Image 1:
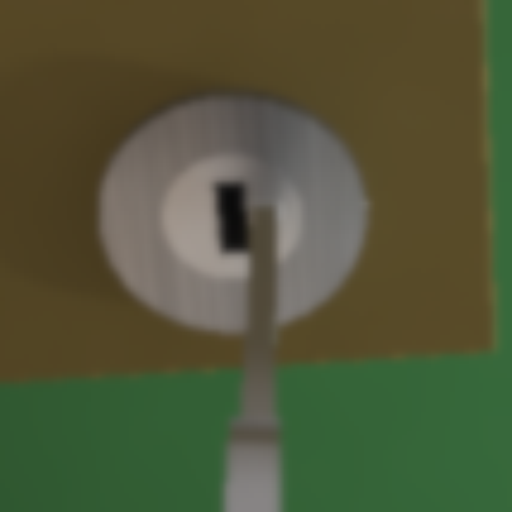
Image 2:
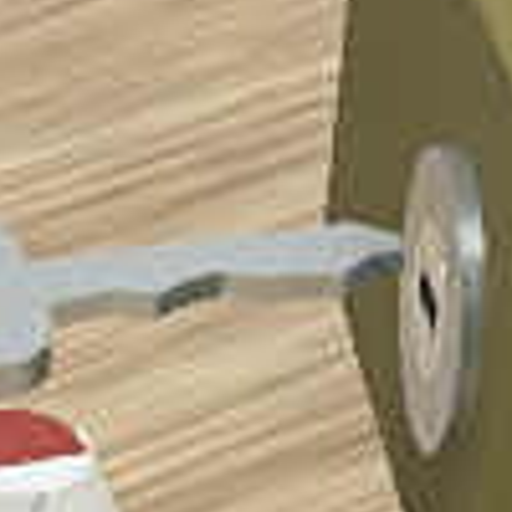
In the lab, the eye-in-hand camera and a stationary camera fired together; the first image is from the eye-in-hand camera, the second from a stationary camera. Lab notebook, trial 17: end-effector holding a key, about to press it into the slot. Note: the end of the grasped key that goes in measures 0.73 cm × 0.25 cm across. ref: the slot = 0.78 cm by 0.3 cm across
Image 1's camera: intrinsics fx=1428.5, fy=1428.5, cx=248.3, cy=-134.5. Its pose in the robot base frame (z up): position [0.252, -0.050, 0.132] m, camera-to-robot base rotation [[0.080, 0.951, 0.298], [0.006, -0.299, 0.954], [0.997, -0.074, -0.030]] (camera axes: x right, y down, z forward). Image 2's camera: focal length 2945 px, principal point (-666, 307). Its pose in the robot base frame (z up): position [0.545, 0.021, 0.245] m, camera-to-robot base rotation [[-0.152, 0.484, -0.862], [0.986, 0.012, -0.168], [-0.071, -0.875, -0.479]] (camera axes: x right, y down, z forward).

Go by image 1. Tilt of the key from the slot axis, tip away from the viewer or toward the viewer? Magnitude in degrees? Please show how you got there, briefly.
Tip at (265, 210)
30 mm back along its center line: (256, 489)
If it were straight, that would be at (267, 429)
The difference has a component of 66.2 px away from the viewer
At about 11.27 px/mm, that's 66.2 / 11.27 = 5.9 mm
Its rear end leans asin(5.9 / 30) = 11° that way, so its tip points toward the viewer
=> Toward, 11°
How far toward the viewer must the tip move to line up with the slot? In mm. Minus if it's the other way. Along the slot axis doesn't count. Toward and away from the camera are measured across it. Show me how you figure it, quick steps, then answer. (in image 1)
Image 1: tip at (265, 210), slot at (232, 217)
Image 2: tip at (401, 253), slot at (428, 299)
Let g be the gap along the axis, d the offset away from image 1's camera, and s the offset to the right in image 1
s ≈ 3.1 mm
In image 1 it looks -0.7 mm out along the axis: 0.52 g + 0.85 d - 0.02 s = -0.7
In image 2 it looks 2.2 mm out along the axis: 0.98 g - 0.15 d - 0.1 s = 2.2
Solving: g = 2.2 mm, d = -2.1 mm
=> -2.1
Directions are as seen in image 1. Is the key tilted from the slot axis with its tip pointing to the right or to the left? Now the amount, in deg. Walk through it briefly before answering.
Tip at (265, 210)
30 mm back along its center line: (256, 489)
If it were straight, that would be at (267, 429)
The difference has a component of 9.7 px to the left
At about 13.58 px/mm, that's 9.7 / 13.58 = 0.7 mm
Its rear end leans asin(0.7 / 30) = 1° that way, so its tip points to the right
=> Right, 1°
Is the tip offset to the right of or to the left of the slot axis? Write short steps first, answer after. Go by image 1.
Tip at (265, 210), slot at (232, 217)
Gap along the axis ≈ 2.2 mm
Pushed straight in, it lands at (265, 198)
Its miss has a component of 32.6 px to the right
Scale that way ≈ 10.57 px/mm
Offset = 32.6 / 10.57 = 3.1 mm
=> Right
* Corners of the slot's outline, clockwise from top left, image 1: (213, 182), (244, 180), (251, 252), (220, 254)
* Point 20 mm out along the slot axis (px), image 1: (228, 348)
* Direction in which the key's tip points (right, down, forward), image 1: [0.03, -0.48, 0.88]
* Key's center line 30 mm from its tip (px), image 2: (35, 297)
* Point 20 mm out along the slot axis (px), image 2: (175, 297)
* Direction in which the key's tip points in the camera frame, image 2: [0.99, -0.12, -0.02]
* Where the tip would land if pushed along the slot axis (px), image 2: (429, 254)
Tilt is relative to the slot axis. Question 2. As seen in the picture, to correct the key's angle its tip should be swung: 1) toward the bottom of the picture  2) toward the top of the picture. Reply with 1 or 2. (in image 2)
1
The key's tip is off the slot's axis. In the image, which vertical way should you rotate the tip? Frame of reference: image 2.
Down
